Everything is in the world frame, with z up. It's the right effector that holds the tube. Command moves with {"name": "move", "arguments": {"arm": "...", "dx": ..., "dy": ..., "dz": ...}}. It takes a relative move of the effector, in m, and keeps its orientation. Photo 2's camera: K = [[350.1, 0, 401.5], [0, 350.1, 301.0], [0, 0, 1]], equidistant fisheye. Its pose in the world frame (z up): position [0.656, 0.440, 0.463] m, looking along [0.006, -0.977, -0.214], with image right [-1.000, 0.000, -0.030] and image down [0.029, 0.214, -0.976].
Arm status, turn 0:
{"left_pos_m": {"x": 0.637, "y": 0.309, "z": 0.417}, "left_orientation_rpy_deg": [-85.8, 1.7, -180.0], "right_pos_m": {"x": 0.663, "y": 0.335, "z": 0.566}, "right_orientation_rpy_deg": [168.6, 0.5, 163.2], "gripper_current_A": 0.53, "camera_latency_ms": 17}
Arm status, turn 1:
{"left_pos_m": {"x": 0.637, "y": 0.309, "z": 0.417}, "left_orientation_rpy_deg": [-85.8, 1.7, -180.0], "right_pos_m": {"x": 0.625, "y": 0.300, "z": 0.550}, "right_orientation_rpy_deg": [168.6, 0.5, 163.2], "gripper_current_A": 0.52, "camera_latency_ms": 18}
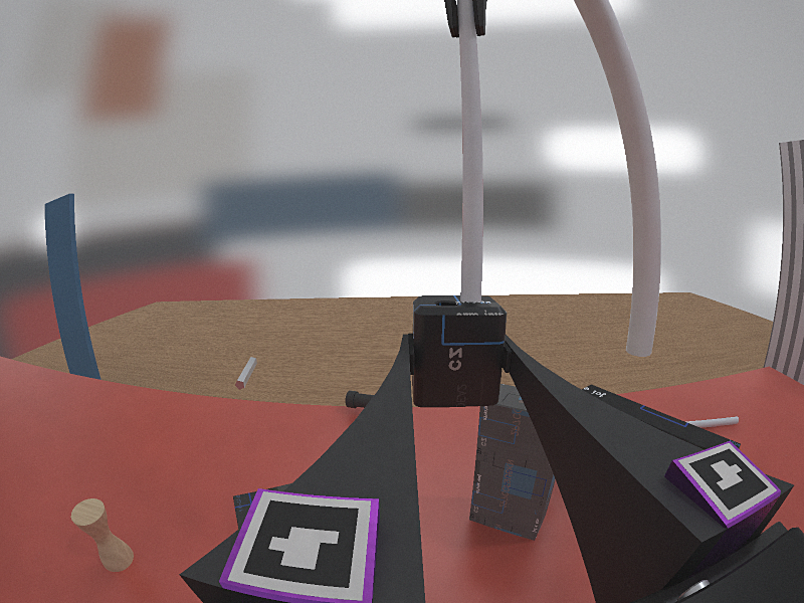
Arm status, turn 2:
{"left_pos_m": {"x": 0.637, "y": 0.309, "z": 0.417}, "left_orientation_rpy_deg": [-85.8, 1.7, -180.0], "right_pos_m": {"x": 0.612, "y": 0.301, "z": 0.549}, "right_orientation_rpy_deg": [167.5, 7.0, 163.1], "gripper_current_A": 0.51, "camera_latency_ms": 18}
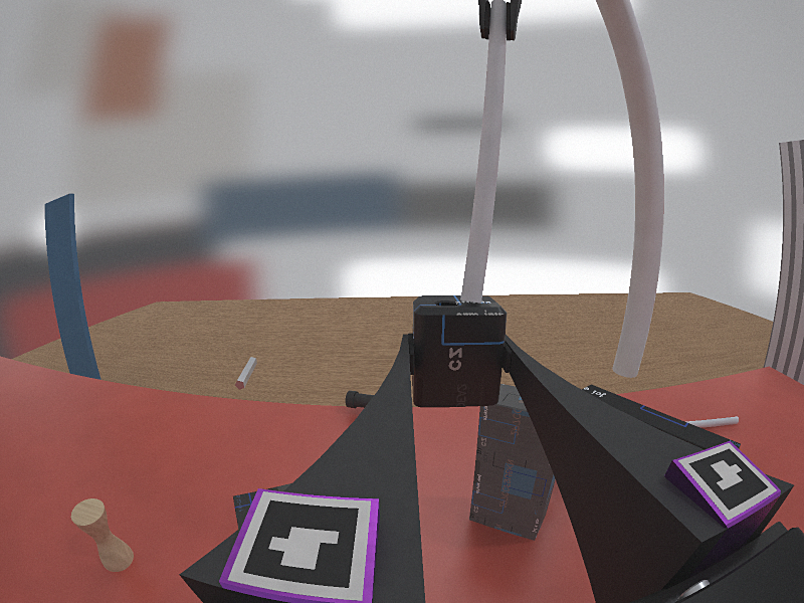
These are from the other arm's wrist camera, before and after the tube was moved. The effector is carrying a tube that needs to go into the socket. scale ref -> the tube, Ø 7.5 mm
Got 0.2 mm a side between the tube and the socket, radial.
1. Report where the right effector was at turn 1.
{"x": 0.625, "y": 0.300, "z": 0.550}
